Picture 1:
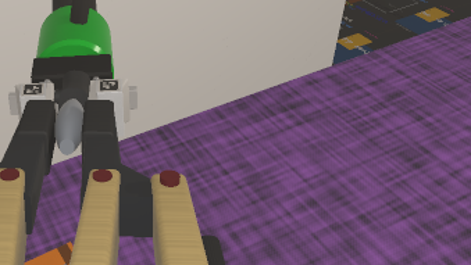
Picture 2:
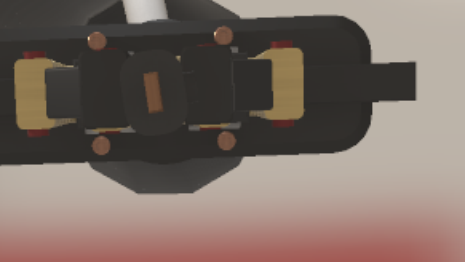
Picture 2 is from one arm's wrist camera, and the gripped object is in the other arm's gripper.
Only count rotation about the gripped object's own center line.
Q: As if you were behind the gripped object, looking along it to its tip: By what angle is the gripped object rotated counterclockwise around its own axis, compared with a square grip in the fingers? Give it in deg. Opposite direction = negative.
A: -6.5

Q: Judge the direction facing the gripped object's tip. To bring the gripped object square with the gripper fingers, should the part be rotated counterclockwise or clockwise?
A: clockwise
